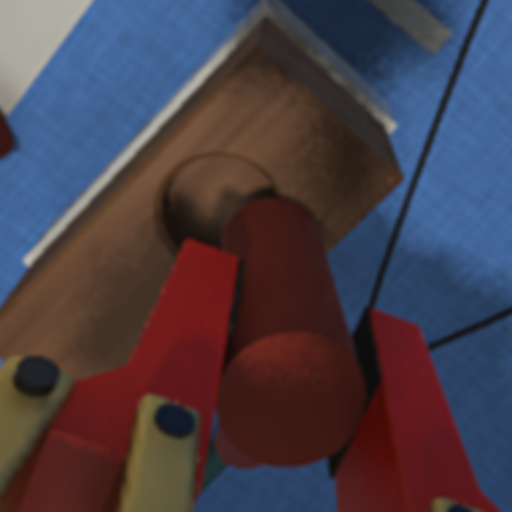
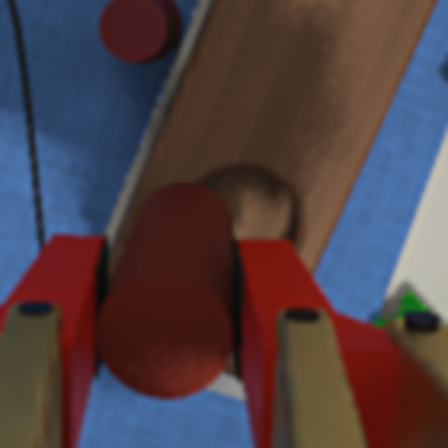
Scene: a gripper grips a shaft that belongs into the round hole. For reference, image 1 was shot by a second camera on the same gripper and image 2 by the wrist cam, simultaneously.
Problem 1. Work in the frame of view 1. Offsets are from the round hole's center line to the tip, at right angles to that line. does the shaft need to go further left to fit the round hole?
yes
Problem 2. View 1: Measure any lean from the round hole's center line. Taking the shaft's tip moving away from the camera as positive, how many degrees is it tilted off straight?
3°
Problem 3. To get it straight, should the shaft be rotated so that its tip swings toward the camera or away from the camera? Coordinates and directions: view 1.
Toward the camera
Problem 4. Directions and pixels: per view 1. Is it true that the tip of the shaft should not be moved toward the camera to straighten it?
No
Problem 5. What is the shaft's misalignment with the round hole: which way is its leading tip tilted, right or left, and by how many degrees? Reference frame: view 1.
Left, 5 degrees
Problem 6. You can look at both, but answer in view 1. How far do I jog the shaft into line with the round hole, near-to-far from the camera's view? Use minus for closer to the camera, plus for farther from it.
-2.9 mm
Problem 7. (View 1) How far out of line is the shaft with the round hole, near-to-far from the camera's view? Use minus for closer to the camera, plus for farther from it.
+2.9 mm
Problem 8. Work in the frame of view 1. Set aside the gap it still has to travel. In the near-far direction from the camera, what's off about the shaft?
It's too far from the camera.
